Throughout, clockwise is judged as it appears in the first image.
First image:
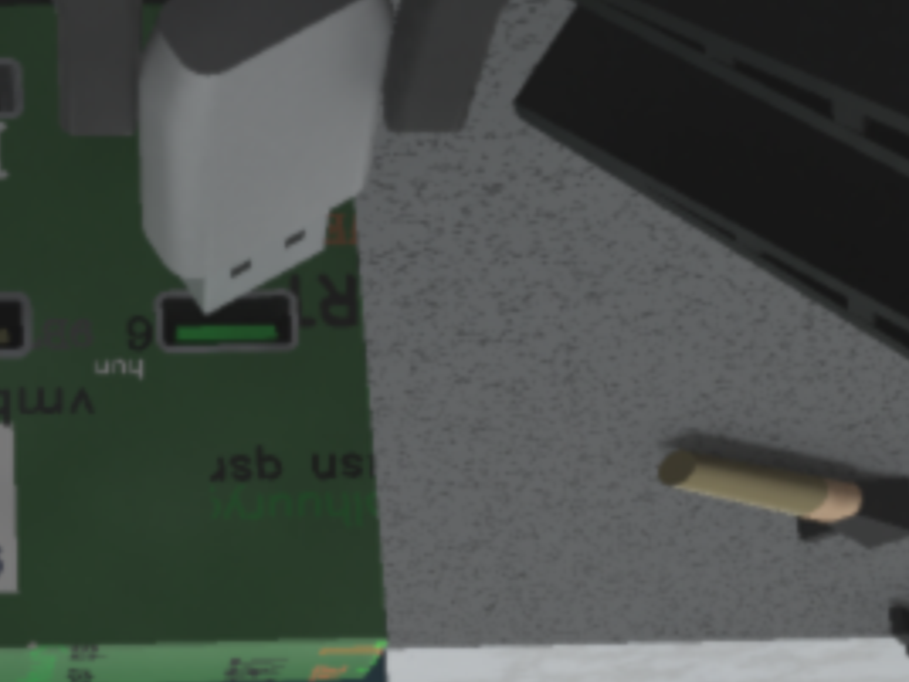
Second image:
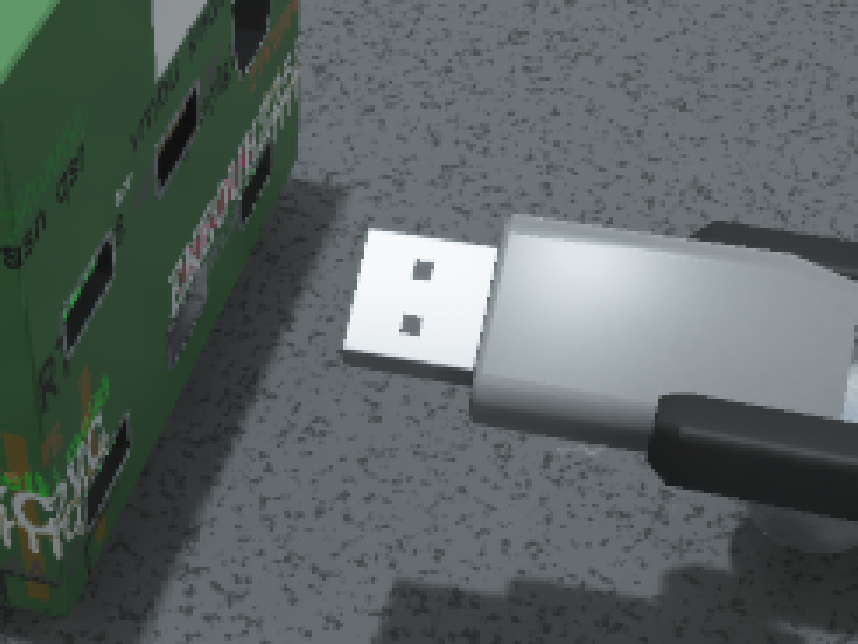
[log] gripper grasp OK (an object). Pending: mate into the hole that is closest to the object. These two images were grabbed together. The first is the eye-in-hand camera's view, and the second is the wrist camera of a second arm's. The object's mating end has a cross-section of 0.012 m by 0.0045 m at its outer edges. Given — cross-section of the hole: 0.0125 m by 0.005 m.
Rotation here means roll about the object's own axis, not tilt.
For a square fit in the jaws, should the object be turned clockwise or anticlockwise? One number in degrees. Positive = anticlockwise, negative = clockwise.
-30
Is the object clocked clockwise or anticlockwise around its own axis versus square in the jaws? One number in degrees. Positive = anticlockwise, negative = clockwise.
30
